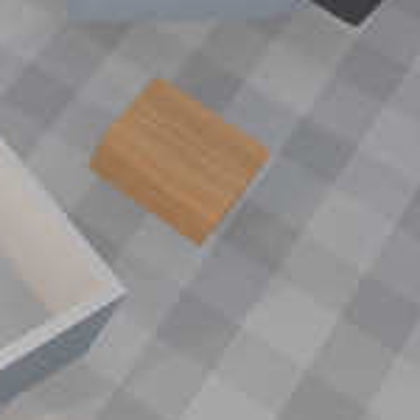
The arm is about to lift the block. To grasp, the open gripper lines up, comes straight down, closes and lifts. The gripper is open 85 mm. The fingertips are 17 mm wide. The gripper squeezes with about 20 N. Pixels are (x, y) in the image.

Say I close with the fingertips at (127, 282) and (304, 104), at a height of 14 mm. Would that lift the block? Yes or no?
Yes
